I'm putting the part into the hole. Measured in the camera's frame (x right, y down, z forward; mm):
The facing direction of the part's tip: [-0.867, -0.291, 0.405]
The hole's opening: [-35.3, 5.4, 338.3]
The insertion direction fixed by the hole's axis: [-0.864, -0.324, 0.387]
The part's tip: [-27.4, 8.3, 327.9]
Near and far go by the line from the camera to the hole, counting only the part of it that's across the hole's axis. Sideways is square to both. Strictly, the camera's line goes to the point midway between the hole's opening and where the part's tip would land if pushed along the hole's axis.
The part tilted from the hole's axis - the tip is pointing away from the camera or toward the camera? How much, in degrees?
away, 1°
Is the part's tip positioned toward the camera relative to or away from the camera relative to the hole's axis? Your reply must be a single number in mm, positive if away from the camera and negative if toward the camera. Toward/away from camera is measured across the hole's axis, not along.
-6.4
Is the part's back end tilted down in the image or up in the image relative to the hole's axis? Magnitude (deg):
up, 2°
